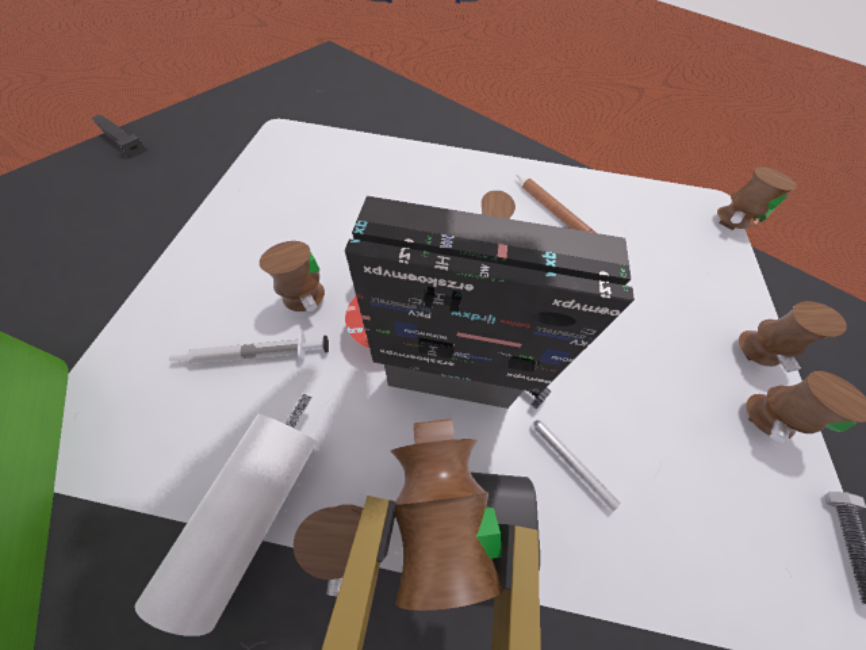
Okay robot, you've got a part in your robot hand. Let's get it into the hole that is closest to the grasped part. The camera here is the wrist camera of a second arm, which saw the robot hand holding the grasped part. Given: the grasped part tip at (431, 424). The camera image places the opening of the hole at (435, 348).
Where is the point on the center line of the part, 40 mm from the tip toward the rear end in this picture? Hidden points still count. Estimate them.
(447, 568)

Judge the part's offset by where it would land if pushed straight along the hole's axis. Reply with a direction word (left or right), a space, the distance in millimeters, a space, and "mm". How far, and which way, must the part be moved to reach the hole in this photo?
left 3 mm

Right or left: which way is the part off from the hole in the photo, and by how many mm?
Right, 3 mm

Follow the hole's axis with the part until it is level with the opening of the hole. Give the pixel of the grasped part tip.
(445, 348)

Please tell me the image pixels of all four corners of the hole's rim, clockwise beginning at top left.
(419, 337), (454, 343), (451, 358), (418, 352)

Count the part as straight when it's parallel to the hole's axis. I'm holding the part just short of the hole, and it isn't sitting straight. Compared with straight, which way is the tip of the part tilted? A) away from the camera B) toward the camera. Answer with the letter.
B

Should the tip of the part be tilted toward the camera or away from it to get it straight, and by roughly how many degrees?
Away from the camera, 4°

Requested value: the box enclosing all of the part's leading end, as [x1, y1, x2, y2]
[413, 418, 451, 429]

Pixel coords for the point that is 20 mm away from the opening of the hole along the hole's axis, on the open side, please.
(426, 399)

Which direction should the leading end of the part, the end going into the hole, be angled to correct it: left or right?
right
